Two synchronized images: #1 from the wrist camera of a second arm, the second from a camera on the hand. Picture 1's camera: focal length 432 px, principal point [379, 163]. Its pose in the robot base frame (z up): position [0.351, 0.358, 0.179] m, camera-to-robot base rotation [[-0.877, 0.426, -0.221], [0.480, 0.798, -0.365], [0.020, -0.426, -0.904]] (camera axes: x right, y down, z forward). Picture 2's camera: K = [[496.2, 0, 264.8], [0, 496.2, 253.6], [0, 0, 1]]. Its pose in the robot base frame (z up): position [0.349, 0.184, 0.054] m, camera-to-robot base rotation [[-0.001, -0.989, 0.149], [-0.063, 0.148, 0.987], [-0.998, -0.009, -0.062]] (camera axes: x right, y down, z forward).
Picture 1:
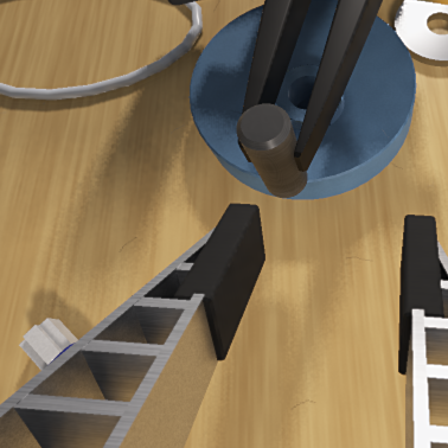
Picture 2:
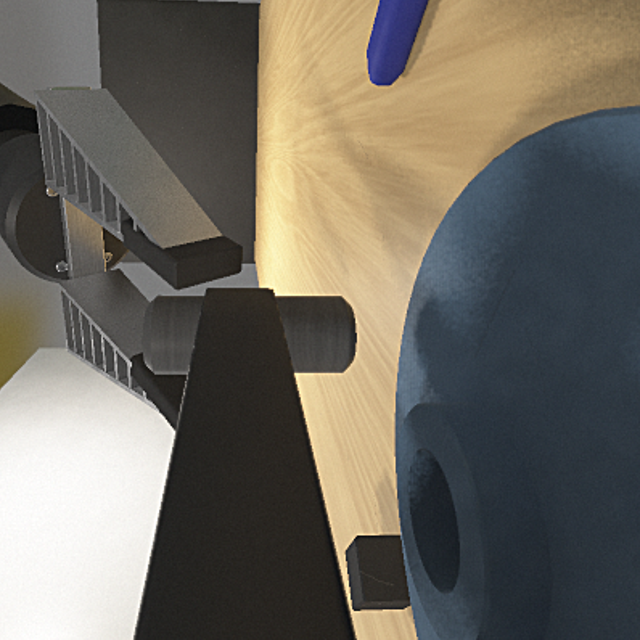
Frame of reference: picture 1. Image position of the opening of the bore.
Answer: [308, 92]
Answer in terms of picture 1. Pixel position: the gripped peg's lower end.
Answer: [287, 180]
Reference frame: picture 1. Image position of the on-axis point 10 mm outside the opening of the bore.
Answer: [305, 77]
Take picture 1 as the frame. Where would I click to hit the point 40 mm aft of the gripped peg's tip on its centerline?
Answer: [263, 126]
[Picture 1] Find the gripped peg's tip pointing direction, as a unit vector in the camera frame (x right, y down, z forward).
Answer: [-0.02, 0.43, 0.90]
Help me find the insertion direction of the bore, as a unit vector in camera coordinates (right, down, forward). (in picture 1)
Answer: [-0.02, 0.43, 0.90]
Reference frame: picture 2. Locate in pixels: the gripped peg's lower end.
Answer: [349, 333]
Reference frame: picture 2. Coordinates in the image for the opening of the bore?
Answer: [431, 516]
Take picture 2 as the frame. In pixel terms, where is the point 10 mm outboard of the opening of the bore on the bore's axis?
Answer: [357, 518]
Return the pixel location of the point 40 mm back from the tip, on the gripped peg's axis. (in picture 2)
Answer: [155, 334]
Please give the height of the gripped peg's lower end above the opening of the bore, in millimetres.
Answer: 2.6 mm
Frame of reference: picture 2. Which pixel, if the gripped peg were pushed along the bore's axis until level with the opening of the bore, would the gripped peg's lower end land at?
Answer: [361, 333]
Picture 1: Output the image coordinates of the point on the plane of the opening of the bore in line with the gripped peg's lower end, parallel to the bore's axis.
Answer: [288, 182]
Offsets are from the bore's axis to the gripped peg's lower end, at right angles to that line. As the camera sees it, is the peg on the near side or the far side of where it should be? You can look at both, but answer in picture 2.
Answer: the far side
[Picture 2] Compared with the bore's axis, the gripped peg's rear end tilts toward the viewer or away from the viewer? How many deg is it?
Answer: 0 degrees
